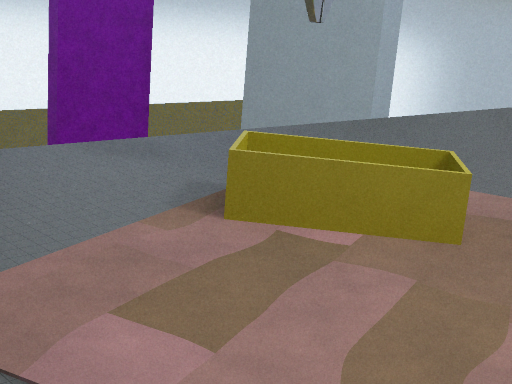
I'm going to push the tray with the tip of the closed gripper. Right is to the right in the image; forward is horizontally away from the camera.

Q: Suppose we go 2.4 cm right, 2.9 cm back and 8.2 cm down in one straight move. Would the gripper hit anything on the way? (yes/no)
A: no
